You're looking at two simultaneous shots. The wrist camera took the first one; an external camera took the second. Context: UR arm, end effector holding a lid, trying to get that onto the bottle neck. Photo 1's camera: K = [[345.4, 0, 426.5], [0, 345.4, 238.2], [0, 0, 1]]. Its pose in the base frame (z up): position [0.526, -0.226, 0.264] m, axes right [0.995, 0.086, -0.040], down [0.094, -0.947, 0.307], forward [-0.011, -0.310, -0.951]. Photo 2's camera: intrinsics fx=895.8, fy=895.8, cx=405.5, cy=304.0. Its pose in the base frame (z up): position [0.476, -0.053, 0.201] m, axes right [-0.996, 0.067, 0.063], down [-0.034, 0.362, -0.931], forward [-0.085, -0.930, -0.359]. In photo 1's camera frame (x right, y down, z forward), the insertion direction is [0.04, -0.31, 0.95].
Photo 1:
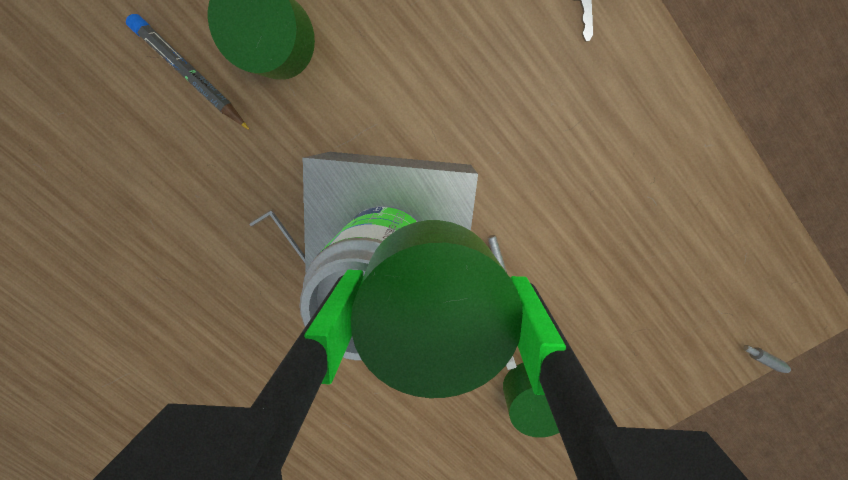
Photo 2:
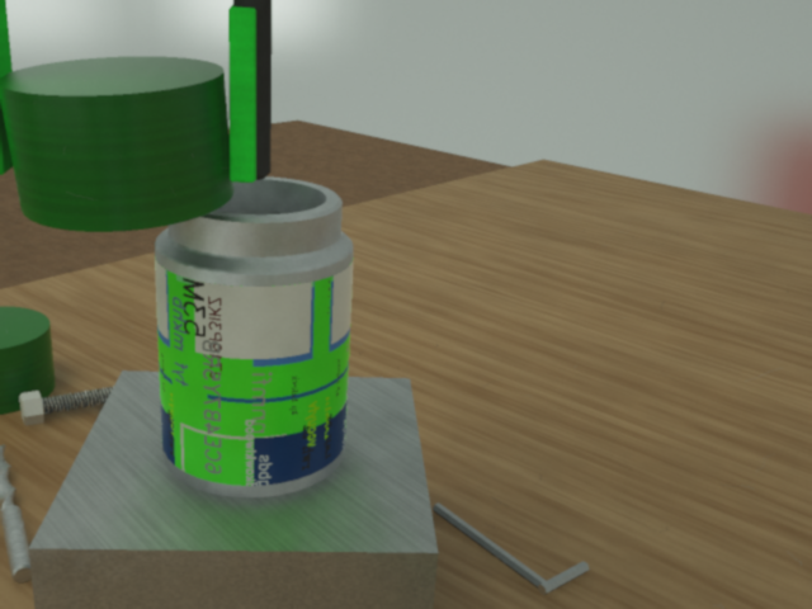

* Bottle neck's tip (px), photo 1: [356, 313]
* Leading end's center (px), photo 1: [432, 285]
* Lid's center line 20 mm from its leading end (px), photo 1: [435, 308]
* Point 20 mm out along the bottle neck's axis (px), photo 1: [343, 341]
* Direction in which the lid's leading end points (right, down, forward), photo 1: [-0.03, -0.26, 0.97]
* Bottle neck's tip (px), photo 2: [255, 195]
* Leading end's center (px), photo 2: [130, 197]
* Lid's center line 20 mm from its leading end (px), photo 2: [120, 121]
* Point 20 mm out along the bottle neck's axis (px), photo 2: [256, 124]
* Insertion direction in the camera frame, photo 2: [-0.06, 0.93, 0.36]
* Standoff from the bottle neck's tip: 2.5 mm
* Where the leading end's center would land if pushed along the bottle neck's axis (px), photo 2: [131, 206]
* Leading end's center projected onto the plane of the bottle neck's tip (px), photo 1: [432, 282]

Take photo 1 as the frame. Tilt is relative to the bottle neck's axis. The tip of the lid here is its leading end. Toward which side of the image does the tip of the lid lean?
Left

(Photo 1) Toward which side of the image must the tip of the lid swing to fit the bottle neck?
Right

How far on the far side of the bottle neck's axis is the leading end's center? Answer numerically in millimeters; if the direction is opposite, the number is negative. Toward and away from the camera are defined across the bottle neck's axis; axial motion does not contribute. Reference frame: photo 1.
-23.0

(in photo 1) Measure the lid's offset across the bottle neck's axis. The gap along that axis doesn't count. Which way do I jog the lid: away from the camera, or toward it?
away

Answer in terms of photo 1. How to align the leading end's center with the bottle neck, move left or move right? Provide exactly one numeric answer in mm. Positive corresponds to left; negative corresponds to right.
27.2

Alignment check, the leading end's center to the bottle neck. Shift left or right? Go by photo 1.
Left

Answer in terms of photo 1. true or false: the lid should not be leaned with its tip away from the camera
true

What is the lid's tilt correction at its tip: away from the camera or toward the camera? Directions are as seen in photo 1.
The tip needs 4° toward the camera.

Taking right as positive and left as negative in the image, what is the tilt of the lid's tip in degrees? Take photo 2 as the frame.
4°

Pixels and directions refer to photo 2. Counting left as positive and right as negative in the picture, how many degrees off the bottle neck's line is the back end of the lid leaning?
4°
